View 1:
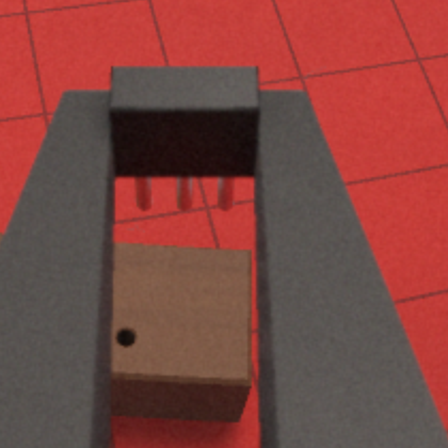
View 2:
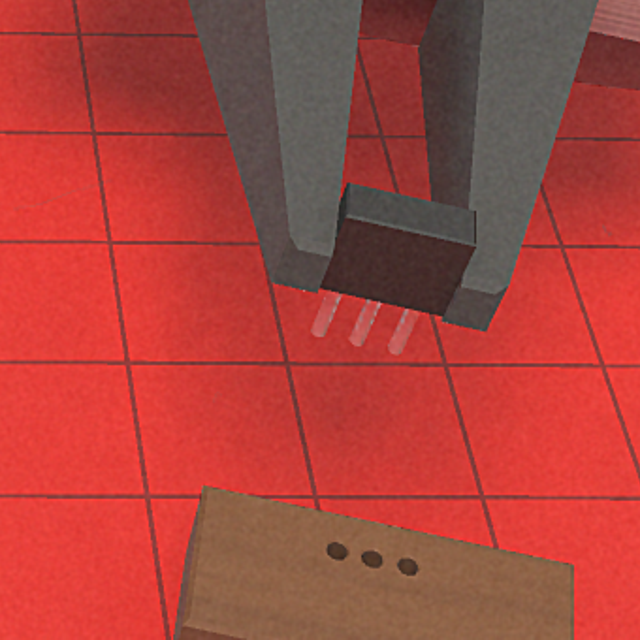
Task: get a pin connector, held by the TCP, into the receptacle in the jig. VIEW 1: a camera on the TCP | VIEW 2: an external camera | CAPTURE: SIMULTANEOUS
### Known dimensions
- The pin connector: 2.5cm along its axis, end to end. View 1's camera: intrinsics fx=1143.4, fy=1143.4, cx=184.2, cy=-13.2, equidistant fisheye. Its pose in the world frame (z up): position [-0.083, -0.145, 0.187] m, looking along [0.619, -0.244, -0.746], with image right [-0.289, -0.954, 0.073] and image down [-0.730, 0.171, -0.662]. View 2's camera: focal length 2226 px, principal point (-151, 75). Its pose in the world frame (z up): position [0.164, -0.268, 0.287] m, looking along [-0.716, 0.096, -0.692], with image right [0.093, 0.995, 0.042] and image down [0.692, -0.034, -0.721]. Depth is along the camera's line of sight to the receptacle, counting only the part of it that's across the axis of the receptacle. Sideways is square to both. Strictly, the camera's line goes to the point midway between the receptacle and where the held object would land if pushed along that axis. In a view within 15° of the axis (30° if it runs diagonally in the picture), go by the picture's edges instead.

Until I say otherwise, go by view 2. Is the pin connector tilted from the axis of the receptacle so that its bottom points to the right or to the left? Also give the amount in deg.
4° left
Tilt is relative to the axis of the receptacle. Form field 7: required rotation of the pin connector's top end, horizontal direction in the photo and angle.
Left, 4°
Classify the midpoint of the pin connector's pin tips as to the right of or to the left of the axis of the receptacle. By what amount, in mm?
11.2 mm left
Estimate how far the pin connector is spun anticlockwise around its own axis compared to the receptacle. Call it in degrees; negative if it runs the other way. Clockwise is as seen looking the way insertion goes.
2
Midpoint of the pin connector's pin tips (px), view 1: (184, 204)
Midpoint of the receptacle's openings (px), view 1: (94, 334)
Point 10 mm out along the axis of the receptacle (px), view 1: (94, 308)
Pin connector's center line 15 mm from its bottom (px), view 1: (184, 138)
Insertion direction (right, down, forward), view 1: [-0.07, 0.66, 0.75]
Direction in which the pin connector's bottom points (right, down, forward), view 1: [0.00, 0.66, 0.75]
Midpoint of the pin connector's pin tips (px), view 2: (356, 340)
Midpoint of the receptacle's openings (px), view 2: (372, 557)
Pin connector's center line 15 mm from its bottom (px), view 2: (388, 265)
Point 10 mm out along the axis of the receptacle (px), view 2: (387, 517)
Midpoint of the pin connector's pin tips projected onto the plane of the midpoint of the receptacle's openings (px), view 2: (295, 535)
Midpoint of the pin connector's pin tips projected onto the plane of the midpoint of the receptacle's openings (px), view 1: (164, 345)
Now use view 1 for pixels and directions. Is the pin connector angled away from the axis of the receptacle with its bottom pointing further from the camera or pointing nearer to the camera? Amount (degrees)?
0°
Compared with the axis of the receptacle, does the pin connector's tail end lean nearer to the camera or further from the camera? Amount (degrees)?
0°
